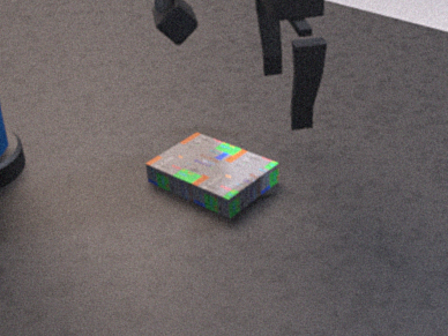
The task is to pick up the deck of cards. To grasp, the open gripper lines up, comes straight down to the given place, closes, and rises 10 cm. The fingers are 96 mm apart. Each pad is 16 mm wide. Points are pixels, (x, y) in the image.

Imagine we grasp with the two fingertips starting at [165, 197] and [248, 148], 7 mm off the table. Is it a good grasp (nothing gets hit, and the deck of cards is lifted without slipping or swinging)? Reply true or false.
true
